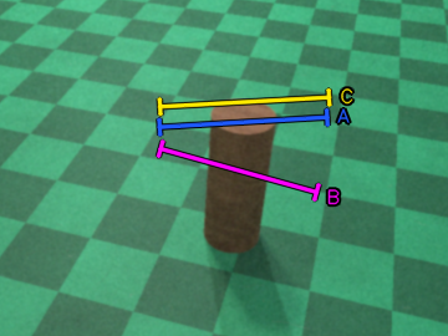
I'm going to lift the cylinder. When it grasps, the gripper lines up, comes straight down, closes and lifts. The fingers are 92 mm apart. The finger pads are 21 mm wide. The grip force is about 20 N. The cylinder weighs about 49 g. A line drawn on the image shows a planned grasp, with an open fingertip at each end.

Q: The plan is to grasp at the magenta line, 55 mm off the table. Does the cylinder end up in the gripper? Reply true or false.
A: true
